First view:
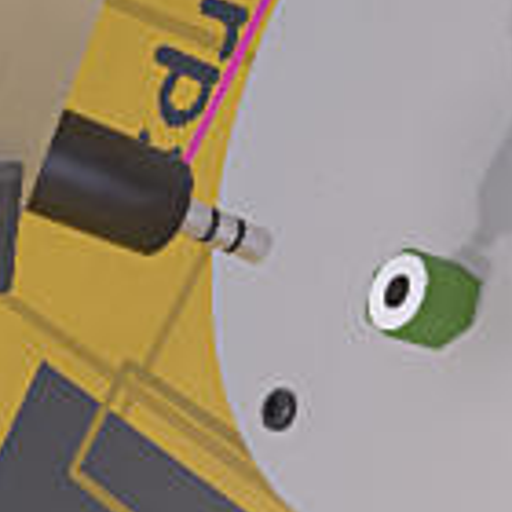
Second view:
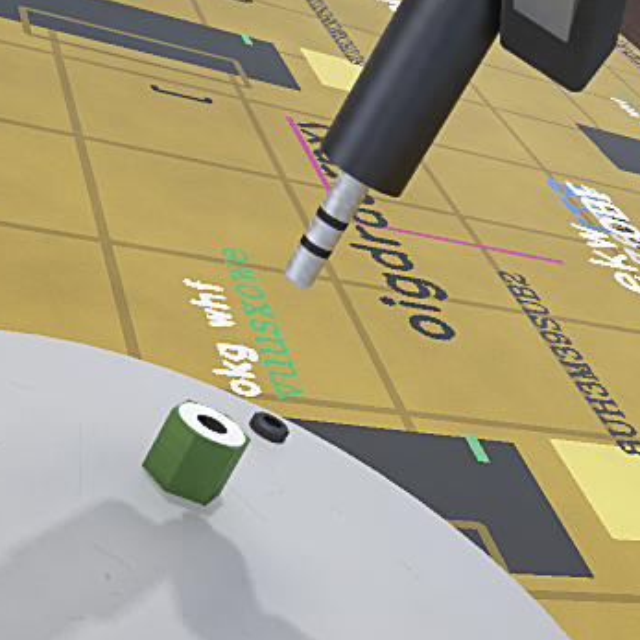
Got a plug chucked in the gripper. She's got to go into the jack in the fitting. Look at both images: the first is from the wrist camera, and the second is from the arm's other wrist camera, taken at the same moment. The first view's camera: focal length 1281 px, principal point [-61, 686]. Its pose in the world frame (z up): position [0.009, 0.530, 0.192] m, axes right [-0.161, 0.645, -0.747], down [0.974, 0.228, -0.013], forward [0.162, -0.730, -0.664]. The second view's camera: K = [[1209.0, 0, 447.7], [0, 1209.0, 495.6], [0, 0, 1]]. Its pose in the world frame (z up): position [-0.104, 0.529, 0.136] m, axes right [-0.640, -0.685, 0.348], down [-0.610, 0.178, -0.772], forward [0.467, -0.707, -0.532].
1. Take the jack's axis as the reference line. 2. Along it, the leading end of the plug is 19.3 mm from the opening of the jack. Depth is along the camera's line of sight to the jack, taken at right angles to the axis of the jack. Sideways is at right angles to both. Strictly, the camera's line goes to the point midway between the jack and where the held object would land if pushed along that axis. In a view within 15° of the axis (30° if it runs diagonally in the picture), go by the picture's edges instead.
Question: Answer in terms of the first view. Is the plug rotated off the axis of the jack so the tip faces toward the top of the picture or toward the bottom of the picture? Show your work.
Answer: Tip at [263, 248]
20 mm back along its center line: [112, 187]
If it were straight, that would be at [104, 201]
The difference has a component of 15.9 px toward the top of the picture
At about 11.11 px/mm, that's 15.9 / 11.11 = 1.4 mm
Its tail end leans asin(1.4 / 20) = 4° that way, so its tip points toward the bottom of the picture
So: down
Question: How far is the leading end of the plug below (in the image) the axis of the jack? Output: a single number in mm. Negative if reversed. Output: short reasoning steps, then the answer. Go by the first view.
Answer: Tip at [263, 248], jack at [396, 291]
Gap along the axis ≈ 19.3 mm
Pushed straight in, it lands at [398, 287]
Its miss has a component of 4.8 px toward the top of the picture
Scale that way ≈ 9.7 px/mm
Offset = 4.8 / 9.7 = 0.5 mm
So: -0.5
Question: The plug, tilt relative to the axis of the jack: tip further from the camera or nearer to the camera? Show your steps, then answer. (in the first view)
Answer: Tip at [263, 248]
20 mm back along its center line: [112, 187]
If it were straight, that would be at [104, 201]
The difference has a component of 2.7 px nearer to the camera
At about 5.15 px/mm, that's 2.7 / 5.15 = 0.5 mm
Its tail end leans asin(0.5 / 20) = 1° that way, so its tip points further from the camera
So: further
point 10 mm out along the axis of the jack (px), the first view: [329, 272]
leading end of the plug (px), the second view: [295, 281]
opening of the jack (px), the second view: [212, 424]
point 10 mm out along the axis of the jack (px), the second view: [253, 351]
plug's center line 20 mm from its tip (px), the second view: [390, 119]
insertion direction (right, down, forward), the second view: [-0.52, 0.79, 0.33]
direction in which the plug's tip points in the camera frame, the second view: [-0.53, 0.75, 0.39]
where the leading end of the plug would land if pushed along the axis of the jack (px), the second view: [214, 427]
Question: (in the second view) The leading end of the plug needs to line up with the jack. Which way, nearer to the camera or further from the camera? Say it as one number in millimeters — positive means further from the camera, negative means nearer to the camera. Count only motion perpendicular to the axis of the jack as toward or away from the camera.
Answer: +0.4
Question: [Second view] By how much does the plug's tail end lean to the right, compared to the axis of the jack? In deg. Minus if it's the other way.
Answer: +1
